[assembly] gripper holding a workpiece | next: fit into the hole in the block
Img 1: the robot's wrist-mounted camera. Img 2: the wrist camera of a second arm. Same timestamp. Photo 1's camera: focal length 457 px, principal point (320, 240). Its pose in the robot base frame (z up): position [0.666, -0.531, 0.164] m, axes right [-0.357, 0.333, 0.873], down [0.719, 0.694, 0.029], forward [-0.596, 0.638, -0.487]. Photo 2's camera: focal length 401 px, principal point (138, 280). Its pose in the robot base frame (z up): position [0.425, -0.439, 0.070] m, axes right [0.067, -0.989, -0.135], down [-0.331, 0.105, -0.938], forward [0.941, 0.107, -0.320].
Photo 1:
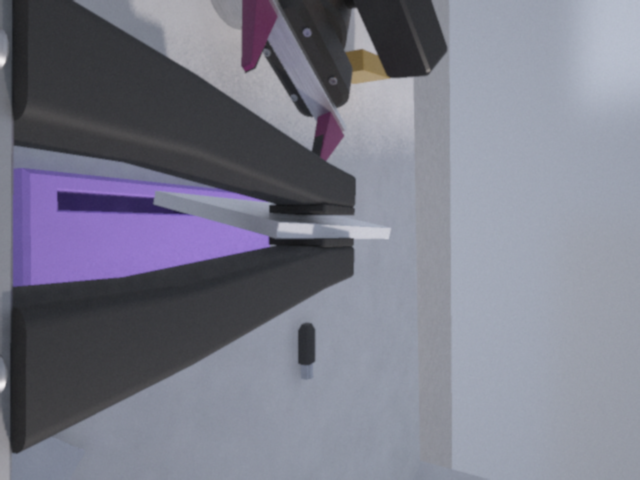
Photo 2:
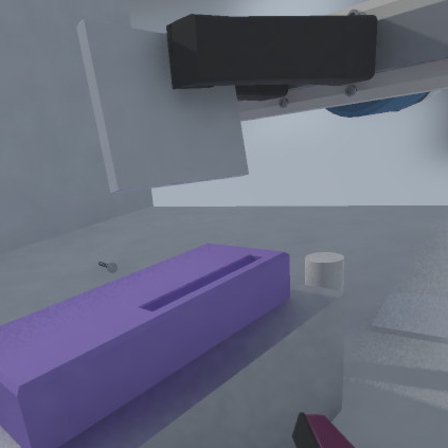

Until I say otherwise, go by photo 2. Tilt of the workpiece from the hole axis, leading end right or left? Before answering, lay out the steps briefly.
Leading end at (188, 182)
30 mm back along its center line: (172, 94)
If it were straight, that would be at (180, 89)
The difference has a component of 8.0 px left
At about 3.02 px/mm, that's 8.0 / 3.02 = 2.6 mm
Its tail end leans asin(2.6 / 30) = 5° that way, so its leading end points right
Answer: Right

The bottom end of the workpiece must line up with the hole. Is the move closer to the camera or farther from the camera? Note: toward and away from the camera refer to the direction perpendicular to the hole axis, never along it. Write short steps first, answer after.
Photo 2: leading end at (188, 182), hole at (208, 278)
Photo 1: leading end at (230, 204), hole at (143, 204)
Let g be the gap along the axis, d the offset away from photo 2's camera, and s the offset to the right in photo 2
s ≈ -4.3 mm
In photo 2 it looks 34.1 mm out along the axis: 0.94 g + 0.33 d = 34.1
In photo 1 it looks 29.4 mm out along the axis: 0.64 g - 0.6 d - 0.48 s = 29.4
Solving: g = 38.0 mm, d = -5.0 mm
Answer: Farther

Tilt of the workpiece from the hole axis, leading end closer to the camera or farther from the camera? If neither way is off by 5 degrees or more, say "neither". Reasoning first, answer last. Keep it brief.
If it were straight, the workpiece would be seen about 84° from end-on
It's seen about 94° from end-on
Its tail end leans 94 - 84 = 10° farther from the camera, so its leading end points closer to the camera
Answer: Closer

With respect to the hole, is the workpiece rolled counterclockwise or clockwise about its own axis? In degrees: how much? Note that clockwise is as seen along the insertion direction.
1 degree clockwise
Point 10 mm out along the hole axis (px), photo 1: (161, 204)
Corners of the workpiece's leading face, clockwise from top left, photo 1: (154, 190), (286, 204), (285, 214), (153, 204)
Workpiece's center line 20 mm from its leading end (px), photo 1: (272, 214)
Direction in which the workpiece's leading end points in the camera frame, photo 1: [-0.82, -0.22, 0.54]
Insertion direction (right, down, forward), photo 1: [-0.87, -0.03, 0.49]
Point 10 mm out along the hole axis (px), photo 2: (206, 254)
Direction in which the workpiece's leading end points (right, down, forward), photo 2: [0.20, 0.97, 0.13]
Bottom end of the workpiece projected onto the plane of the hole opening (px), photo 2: (198, 283)
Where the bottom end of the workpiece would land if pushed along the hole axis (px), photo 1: (157, 205)
